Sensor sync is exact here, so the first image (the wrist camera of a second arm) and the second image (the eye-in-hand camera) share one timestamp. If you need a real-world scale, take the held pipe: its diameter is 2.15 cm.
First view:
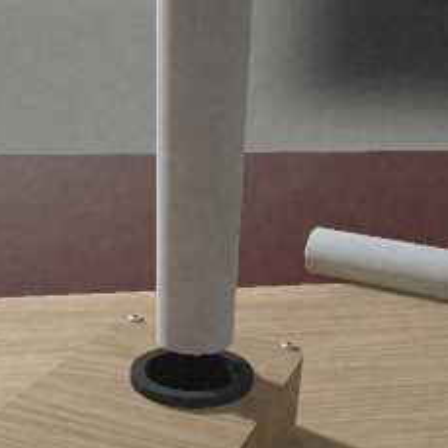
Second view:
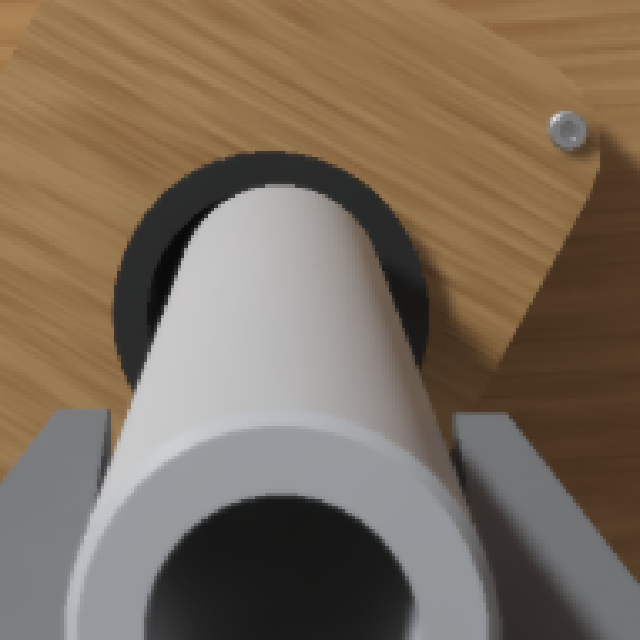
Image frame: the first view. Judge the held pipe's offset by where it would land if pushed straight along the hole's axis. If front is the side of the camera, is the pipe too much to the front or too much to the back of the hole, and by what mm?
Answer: Too much to the back, 4.0 mm.
